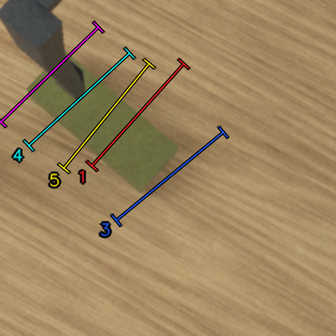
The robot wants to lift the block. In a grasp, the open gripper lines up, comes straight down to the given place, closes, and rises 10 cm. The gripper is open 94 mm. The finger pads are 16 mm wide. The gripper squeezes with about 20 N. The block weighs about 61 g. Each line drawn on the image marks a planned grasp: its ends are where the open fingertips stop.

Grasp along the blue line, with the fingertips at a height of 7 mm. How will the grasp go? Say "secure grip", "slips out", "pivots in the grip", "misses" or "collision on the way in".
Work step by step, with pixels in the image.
Open fingertips: (116, 220) and (223, 132)
Way in: clear.
The fingers overlap it by 11 mm from their tips.
They meet a corner or a slope.
That's too steep for friction to hold.
Answer: slips out
